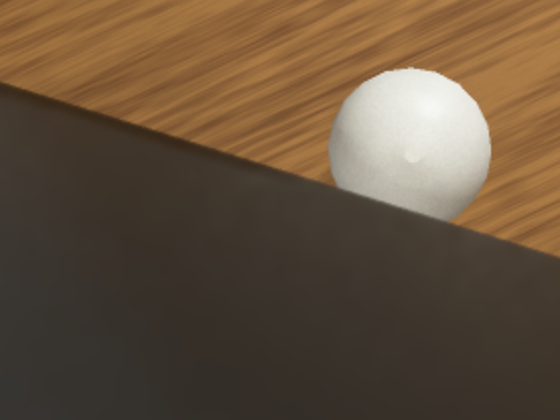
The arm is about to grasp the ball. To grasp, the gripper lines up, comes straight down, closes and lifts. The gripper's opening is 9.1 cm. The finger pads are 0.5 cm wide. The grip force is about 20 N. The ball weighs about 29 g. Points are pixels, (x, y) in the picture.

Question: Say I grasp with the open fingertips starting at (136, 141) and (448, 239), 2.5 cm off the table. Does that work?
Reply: No
